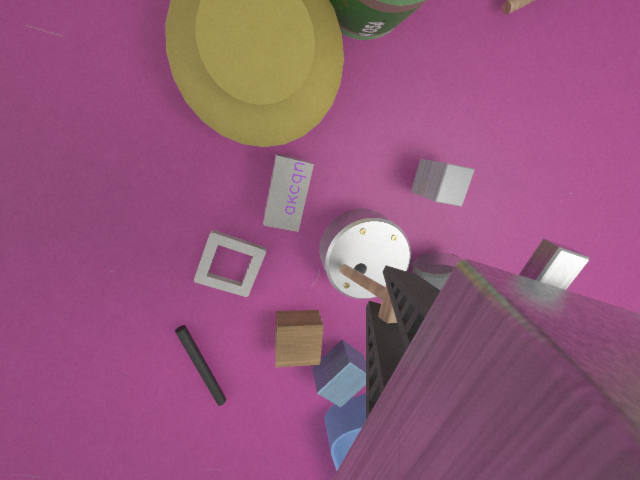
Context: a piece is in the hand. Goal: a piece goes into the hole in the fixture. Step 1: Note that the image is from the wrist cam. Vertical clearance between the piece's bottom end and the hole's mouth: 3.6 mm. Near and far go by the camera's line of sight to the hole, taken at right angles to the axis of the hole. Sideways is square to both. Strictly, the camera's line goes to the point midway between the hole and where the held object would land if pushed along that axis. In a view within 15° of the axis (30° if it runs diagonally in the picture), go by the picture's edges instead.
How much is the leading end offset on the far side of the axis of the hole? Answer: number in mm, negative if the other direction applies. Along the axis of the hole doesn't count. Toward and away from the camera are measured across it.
-9
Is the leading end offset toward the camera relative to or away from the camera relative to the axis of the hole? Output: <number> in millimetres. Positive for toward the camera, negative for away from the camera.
9
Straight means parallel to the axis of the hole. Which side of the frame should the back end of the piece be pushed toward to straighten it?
Left
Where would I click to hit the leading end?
[343, 269]
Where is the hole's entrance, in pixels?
[360, 269]
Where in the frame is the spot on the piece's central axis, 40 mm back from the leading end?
[380, 291]
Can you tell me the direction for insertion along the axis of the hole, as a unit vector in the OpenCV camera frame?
[-0.16, -0.34, 0.93]
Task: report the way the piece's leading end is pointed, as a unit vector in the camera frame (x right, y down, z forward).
[-0.43, -0.22, 0.87]
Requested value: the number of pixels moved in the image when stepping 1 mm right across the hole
1.5
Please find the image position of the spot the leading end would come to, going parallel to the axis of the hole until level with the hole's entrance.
[342, 266]
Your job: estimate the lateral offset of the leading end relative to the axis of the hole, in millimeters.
13 mm
